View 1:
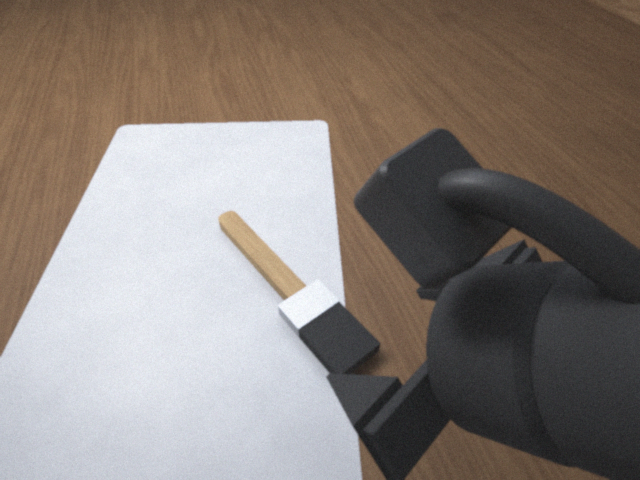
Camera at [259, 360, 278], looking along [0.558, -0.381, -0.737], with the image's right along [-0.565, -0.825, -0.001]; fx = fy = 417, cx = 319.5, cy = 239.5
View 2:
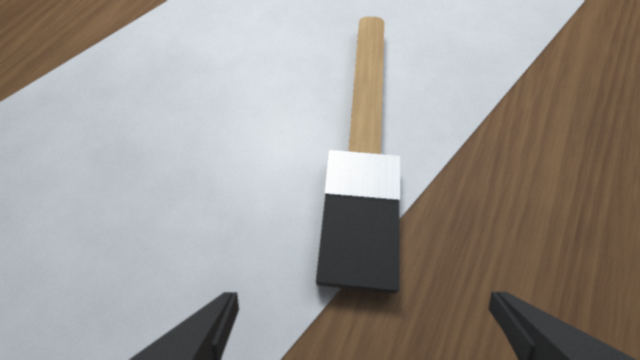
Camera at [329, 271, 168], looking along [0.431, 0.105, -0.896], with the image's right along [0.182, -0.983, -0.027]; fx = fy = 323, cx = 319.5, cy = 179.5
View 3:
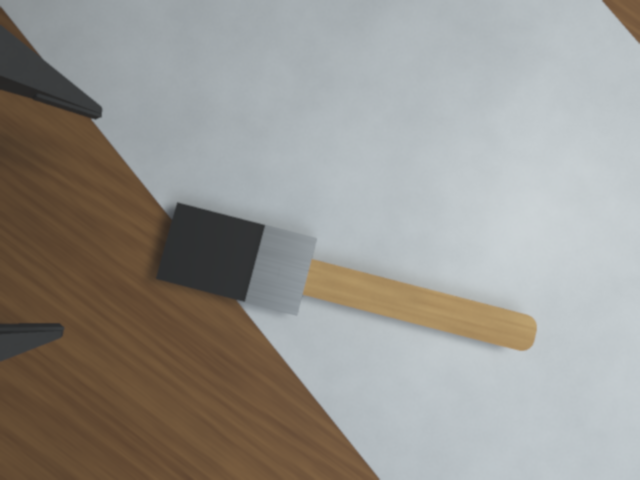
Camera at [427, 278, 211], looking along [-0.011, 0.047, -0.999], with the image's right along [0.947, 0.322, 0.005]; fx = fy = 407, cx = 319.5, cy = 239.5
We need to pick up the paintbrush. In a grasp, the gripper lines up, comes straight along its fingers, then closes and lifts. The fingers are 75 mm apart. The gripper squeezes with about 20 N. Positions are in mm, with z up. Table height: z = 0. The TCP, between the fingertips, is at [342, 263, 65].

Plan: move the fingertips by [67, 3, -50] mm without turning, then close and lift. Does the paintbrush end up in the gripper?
No
